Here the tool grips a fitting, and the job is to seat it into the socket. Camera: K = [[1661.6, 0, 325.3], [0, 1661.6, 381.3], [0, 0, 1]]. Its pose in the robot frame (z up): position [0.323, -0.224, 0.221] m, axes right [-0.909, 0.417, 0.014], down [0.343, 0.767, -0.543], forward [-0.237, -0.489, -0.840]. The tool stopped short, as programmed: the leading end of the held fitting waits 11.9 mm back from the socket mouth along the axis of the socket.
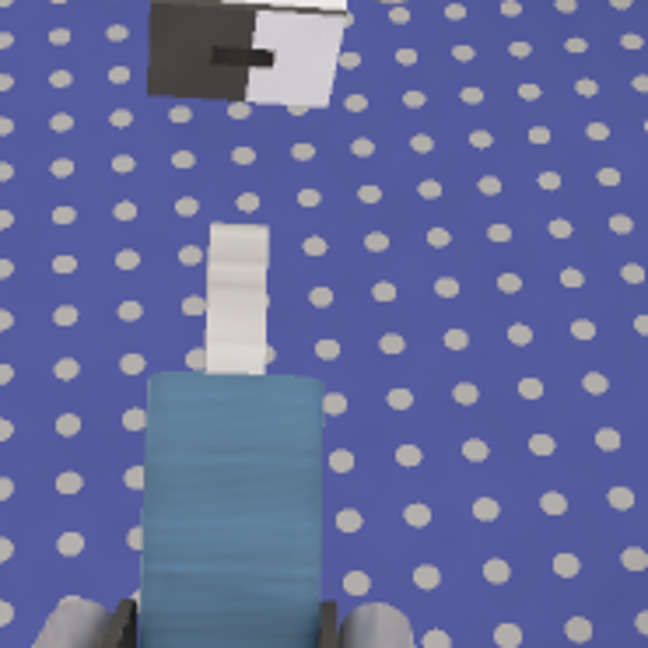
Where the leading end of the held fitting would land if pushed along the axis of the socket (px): (241, 73)

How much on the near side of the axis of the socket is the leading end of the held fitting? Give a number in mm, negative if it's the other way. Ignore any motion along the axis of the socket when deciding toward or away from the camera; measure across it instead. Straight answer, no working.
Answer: -2

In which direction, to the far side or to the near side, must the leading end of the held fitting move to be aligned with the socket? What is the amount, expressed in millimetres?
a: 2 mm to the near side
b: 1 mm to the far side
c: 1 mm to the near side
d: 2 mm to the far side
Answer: a

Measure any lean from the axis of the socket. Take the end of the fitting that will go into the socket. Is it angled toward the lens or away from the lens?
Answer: Toward the lens

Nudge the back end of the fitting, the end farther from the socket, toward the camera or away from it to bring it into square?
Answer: Toward the camera

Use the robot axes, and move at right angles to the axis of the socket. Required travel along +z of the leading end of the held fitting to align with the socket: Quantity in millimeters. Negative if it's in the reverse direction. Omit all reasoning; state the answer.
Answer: 2

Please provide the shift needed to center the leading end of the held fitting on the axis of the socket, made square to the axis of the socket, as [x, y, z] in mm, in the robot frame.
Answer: [0.0, 0.3, 1.9]
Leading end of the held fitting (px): (238, 227)
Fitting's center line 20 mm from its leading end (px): (230, 535)
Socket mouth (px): (243, 57)

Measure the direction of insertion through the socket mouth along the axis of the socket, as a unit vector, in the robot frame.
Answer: [-0.41, -0.90, 0.15]
